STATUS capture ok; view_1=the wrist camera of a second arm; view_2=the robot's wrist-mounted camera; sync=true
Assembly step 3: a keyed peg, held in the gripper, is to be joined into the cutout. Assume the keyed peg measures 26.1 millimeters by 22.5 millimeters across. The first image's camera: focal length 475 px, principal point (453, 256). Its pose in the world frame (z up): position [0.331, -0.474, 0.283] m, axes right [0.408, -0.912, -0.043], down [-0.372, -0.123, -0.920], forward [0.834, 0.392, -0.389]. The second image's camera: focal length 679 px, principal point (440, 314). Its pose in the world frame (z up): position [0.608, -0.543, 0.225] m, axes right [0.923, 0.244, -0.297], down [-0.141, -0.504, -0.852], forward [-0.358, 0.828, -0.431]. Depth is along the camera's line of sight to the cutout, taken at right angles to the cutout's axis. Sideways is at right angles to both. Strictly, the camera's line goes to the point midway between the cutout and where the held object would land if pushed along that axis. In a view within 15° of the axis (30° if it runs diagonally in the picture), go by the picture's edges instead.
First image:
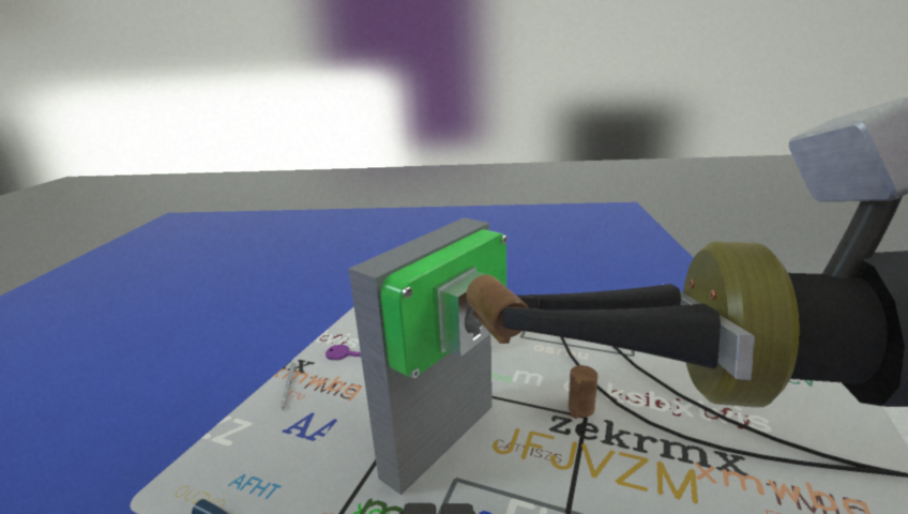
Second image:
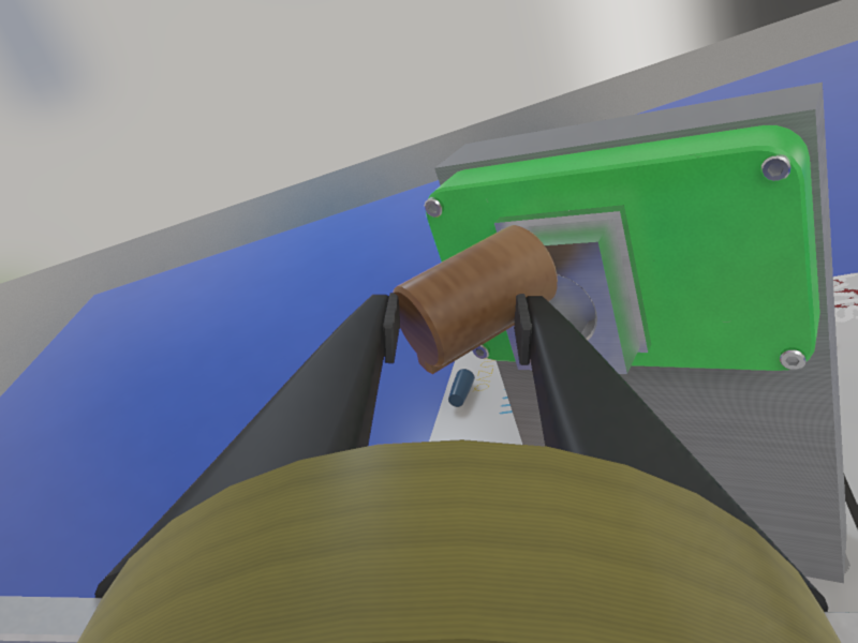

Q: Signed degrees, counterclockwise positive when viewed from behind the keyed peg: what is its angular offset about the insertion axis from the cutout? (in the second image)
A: -17.3

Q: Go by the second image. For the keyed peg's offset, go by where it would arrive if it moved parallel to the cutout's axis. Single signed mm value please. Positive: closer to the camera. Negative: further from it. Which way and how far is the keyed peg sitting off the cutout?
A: 13.1

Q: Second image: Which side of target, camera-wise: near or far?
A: Near.

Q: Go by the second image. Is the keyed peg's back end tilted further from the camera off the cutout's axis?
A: yes

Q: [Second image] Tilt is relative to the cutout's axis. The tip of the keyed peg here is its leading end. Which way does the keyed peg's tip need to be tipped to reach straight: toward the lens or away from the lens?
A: Away from the lens, by 21.1°.
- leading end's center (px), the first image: (482, 291)
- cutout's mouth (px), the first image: (476, 315)
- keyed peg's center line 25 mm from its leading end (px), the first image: (501, 309)
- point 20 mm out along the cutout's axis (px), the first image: (503, 325)
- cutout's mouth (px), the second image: (554, 311)
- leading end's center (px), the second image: (531, 262)
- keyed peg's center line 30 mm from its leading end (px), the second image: (439, 314)
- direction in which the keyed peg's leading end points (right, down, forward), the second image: [0.81, -0.46, 0.35]
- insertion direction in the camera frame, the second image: [0.47, -0.52, 0.71]
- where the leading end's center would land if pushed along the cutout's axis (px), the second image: (538, 253)
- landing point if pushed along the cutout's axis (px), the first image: (475, 289)
